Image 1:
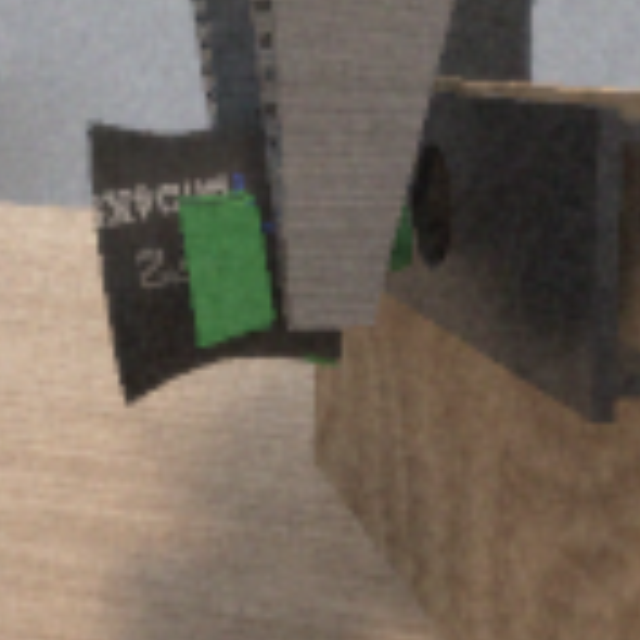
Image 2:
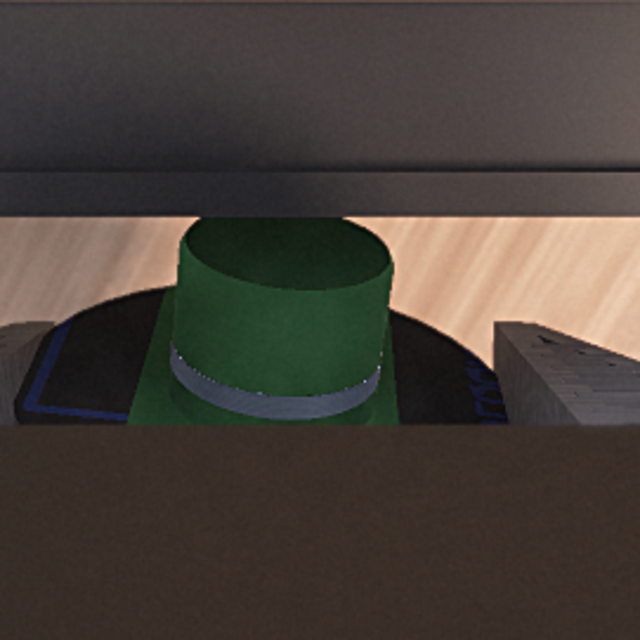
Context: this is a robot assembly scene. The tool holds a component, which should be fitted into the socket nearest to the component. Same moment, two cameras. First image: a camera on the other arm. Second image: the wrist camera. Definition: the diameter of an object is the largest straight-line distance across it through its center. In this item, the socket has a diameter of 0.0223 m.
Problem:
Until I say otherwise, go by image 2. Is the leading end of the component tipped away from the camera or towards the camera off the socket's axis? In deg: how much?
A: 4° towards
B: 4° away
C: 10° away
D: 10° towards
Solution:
D

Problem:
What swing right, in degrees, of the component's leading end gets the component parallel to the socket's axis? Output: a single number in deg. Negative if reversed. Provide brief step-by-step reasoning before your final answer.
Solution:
Leading end at (288, 244)
10 mm back along its center line: (277, 342)
If it were straight, that would be at (289, 350)
The difference has a component of 11.3 px left
At about 10.83 px/mm, that's 11.3 / 10.83 = 1.0 mm
Its back end leans asin(1.0 / 10) = 6° that way, so its leading end points right
So: -6

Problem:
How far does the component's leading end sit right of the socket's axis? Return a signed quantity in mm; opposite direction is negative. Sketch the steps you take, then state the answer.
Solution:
Leading end at (288, 244), socket at (252, 168)
Gap along the axis ≈ 7.1 mm
Pushed straight in, it lands at (287, 166)
Its miss has a component of 34.9 px right
Scale that way ≈ 11.36 px/mm
Offset = 34.9 / 11.36 = 3.1 mm
So: 3.1
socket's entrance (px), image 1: (431, 205)
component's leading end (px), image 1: (398, 212)
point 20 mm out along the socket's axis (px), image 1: (322, 205)
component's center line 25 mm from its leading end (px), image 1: (256, 236)
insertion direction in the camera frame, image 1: [0.97, 0.04, 0.25]
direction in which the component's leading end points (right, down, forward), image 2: [0.11, -0.91, -0.40]
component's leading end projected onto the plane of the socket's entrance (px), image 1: (437, 212)
